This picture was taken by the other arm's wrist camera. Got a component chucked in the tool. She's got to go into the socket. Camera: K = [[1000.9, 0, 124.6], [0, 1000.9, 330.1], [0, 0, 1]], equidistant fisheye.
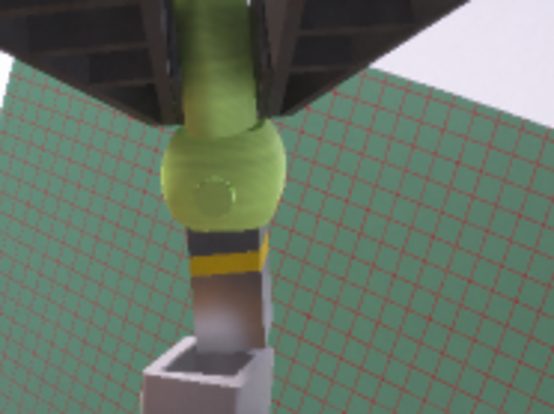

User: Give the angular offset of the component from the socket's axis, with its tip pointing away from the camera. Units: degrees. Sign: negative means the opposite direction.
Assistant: 5
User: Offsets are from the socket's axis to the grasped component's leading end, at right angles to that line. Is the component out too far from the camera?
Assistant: Yes
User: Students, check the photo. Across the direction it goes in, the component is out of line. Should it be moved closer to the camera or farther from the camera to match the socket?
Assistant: Closer
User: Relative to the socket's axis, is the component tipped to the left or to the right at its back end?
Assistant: Left
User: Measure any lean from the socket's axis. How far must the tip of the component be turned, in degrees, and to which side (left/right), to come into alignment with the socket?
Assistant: 7 degrees, left
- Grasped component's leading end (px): (237, 336)
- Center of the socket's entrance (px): (211, 360)
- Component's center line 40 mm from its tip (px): (216, 52)
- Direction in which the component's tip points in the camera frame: [0.10, 0.94, 0.34]
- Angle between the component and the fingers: 63°
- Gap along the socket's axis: 2 mm
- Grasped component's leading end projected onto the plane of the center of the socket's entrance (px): (236, 352)
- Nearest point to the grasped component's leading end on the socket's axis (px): (212, 343)
